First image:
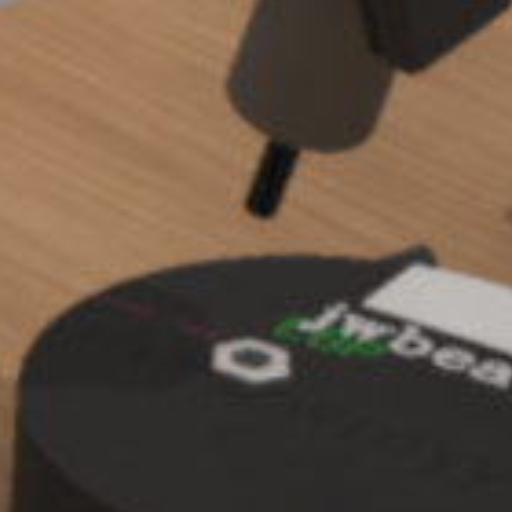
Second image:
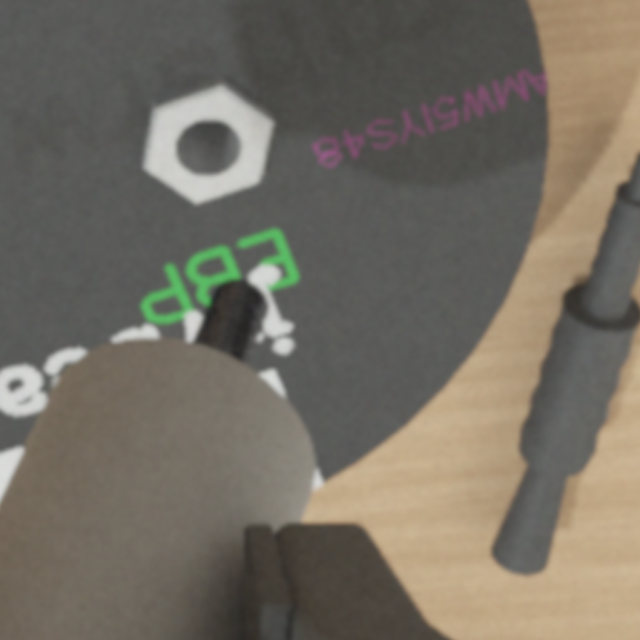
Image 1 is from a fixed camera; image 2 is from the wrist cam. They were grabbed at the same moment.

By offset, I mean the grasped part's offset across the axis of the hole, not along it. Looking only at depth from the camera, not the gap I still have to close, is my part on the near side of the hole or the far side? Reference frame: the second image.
It's on the far side.
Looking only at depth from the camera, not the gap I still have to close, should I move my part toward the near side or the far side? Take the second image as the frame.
Toward the near side.
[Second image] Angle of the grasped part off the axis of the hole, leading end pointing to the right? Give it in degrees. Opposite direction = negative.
18
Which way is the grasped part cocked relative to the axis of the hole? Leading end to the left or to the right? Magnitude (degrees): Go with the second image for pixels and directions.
Right, 18 degrees
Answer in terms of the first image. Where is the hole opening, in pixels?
(251, 358)
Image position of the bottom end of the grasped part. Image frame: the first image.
(260, 208)
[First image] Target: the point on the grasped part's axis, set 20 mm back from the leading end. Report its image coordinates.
(295, 116)
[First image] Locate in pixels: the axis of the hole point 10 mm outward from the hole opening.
(256, 306)
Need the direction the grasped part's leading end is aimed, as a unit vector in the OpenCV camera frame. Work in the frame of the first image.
[-0.20, 0.69, 0.69]
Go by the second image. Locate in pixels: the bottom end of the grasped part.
(241, 301)
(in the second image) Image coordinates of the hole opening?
(208, 148)
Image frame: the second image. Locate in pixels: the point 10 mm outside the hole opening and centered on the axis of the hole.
(212, 199)
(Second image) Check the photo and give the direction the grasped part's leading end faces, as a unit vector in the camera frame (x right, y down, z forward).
[0.30, -0.67, 0.68]
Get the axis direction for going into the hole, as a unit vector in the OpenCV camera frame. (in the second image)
[0.00, -0.69, 0.73]
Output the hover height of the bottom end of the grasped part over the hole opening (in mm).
27.3 mm
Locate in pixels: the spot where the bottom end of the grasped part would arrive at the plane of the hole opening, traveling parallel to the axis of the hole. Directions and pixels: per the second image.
(227, 151)
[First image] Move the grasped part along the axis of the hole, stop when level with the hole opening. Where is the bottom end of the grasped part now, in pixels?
(245, 352)
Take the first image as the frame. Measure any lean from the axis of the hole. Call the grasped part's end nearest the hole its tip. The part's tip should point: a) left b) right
b
